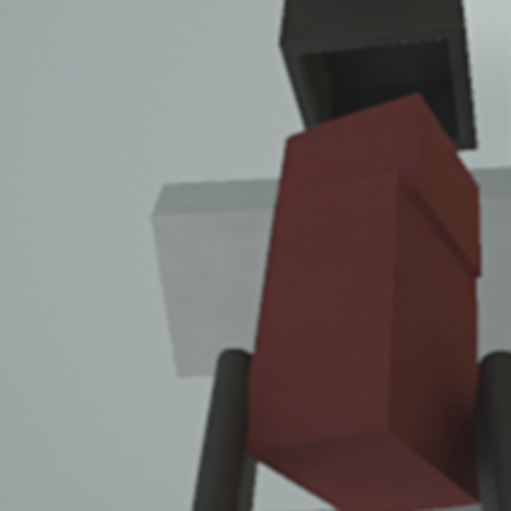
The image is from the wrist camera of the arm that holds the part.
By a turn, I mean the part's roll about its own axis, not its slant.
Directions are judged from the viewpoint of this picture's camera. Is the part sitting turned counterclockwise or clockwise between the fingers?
counterclockwise
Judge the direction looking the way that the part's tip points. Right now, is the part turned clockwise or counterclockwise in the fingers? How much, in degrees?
counterclockwise, 27.9 degrees
